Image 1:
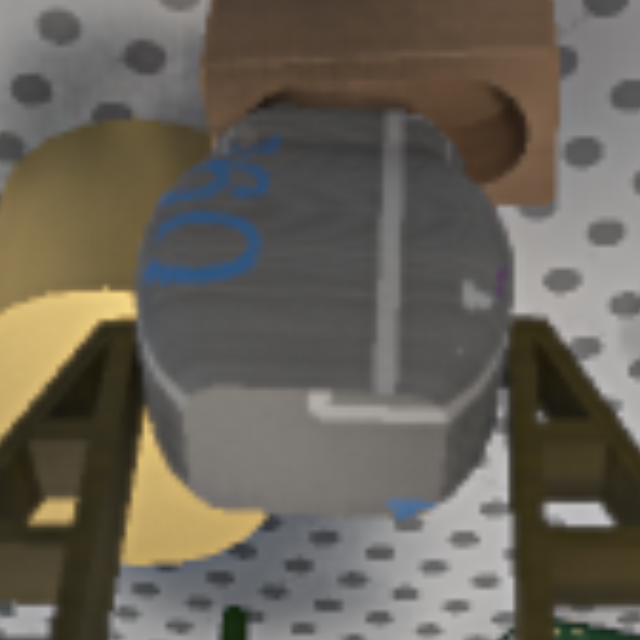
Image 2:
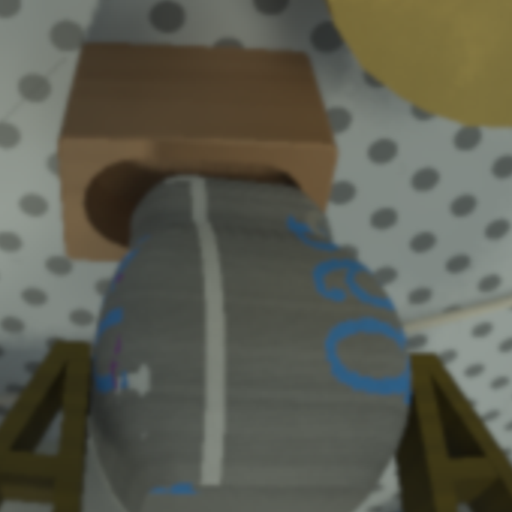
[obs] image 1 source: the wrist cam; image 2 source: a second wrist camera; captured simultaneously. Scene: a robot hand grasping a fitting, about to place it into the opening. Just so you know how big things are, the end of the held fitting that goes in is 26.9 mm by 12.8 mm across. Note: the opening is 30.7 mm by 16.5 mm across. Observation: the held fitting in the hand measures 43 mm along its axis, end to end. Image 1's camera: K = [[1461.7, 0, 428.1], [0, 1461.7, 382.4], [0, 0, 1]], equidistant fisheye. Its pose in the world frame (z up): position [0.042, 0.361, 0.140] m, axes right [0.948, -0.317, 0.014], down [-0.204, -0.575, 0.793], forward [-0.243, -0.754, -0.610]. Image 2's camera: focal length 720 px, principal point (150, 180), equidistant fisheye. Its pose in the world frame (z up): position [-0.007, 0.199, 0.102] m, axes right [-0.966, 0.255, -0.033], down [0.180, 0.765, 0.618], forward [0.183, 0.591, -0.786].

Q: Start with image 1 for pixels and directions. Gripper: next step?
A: Tilt the fitting's back end 6.1° away from the viewer, pivoting on its tip. Turn it 5.9° anticlockwise, as seen from its back end. Move the fitting 4.8 mm to the right. Then push it straight in.
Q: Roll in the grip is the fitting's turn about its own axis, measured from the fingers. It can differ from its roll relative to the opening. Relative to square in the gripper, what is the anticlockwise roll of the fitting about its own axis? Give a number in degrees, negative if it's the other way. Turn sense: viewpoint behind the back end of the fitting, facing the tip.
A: -3.5
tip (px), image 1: (338, 151)
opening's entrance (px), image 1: (384, 139)
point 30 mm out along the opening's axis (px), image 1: (382, 360)
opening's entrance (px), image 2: (194, 208)
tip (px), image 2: (231, 210)
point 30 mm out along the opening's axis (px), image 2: (197, 388)
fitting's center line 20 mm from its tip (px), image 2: (239, 333)
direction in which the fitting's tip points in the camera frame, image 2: [0.02, -0.70, 0.71]
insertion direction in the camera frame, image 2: [0.03, -0.62, 0.79]
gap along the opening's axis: 0.9 mm
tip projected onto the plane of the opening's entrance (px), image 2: (230, 205)
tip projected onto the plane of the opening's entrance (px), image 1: (338, 145)
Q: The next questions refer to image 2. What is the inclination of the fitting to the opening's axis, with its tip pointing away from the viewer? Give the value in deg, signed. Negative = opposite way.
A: -6.3
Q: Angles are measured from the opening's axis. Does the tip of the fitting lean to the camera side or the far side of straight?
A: It leans to the camera side, by 6.3°.
